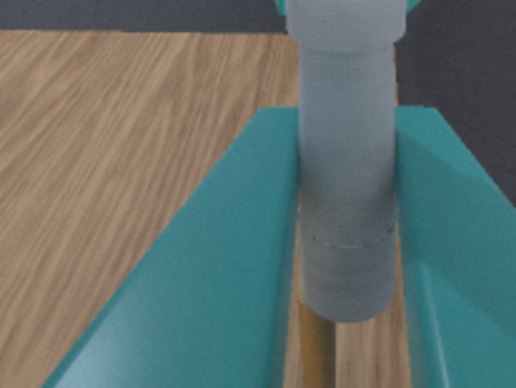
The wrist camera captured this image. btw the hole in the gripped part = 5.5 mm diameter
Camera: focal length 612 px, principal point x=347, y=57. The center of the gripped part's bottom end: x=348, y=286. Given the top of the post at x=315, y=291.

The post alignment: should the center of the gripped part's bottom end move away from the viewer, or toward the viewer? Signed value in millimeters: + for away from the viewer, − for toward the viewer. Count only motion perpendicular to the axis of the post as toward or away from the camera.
0.0

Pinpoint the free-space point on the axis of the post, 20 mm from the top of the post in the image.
x=311, y=179

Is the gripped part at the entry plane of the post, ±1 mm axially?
yes

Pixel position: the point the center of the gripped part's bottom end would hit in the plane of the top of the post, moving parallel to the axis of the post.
x=348, y=290

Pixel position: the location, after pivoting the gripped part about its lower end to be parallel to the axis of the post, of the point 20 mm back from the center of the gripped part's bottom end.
x=348, y=174

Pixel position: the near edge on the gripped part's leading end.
x=350, y=324

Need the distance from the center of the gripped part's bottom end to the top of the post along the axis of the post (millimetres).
0.7

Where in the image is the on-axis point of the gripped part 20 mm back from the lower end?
x=347, y=164

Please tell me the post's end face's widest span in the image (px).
38

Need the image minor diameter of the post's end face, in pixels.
31

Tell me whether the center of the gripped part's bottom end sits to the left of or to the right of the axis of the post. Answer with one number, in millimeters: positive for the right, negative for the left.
4.4

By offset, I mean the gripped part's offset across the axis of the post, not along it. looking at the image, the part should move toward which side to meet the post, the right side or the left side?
the left side

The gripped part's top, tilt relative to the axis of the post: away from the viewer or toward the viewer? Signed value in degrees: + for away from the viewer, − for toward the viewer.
5.2

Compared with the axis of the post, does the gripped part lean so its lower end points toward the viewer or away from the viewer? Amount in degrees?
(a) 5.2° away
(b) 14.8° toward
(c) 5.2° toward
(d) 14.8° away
c
